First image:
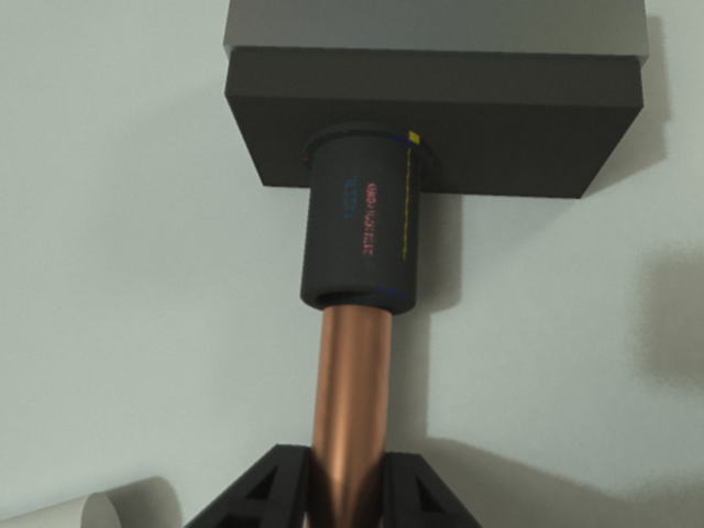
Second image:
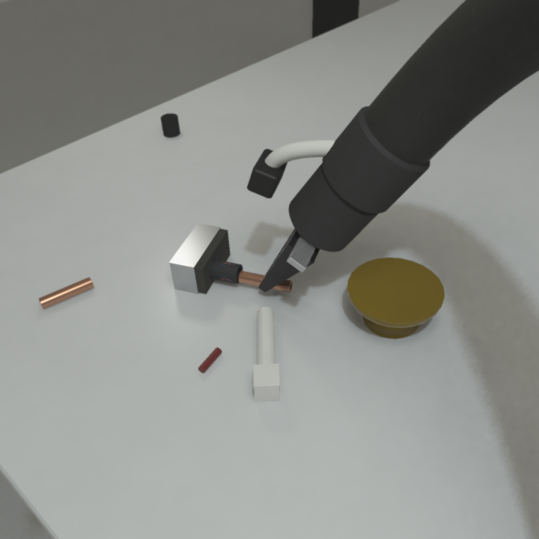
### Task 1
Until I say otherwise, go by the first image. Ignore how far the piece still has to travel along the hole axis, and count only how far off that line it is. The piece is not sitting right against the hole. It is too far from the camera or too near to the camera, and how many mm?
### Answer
Too far from the camera, by 2.8 mm.
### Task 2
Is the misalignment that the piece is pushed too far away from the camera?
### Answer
Yes
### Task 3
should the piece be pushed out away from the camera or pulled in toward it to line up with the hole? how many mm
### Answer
pulled in toward the camera, 2.8 mm
